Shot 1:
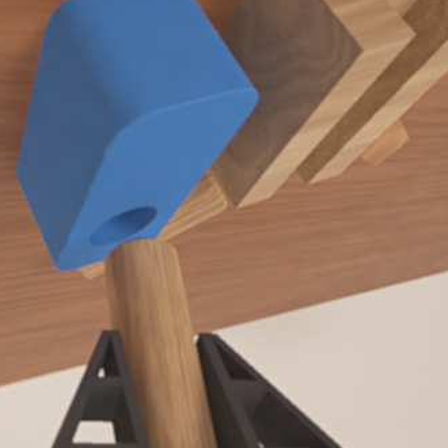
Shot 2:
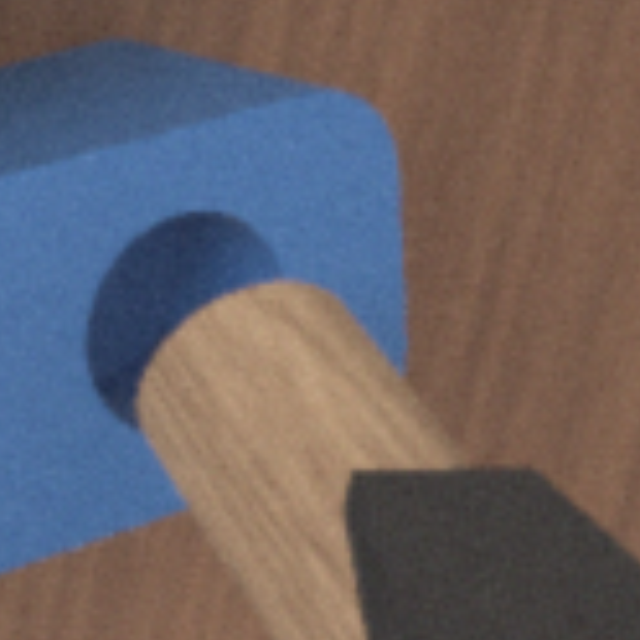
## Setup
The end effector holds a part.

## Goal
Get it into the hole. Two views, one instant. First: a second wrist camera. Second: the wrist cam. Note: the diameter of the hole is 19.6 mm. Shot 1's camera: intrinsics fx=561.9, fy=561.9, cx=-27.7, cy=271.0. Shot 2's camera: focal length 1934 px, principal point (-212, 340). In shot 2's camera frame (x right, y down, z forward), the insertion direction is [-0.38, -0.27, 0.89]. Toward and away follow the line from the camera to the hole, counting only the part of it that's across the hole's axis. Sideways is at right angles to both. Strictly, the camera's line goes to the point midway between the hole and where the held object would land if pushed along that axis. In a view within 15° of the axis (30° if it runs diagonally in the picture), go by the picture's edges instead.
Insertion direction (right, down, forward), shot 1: [-0.32, -0.87, 0.37]
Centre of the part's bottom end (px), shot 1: (139, 253)
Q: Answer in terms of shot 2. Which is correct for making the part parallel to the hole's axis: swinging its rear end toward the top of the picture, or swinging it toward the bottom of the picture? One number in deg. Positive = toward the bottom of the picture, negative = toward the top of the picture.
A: -22
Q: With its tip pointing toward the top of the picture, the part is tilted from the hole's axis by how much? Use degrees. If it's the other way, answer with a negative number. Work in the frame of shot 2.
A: +22
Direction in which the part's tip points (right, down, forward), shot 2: [-0.26, -0.61, 0.74]
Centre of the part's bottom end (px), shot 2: (237, 361)
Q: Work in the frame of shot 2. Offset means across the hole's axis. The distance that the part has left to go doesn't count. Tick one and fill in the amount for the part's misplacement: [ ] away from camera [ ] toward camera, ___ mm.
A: Toward camera, 1 mm
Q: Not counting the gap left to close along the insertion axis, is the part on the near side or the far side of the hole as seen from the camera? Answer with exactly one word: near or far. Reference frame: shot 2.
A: near
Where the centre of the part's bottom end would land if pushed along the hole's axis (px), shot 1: (124, 224)
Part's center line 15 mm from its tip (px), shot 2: (326, 489)
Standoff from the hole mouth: 9 mm
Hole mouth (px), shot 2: (187, 325)
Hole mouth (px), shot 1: (122, 226)
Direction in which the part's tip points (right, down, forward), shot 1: [0.03, -0.84, 0.54]
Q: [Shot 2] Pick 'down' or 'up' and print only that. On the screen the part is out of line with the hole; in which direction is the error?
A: down
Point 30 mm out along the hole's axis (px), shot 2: (428, 438)
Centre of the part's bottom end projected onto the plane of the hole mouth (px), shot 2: (172, 330)
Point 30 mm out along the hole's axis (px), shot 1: (173, 327)
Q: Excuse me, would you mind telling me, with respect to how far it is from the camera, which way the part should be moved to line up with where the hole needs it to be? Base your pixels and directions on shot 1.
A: Farther from the camera
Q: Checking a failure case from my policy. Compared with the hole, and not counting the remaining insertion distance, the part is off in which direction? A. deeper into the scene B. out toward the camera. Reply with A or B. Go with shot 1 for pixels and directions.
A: B
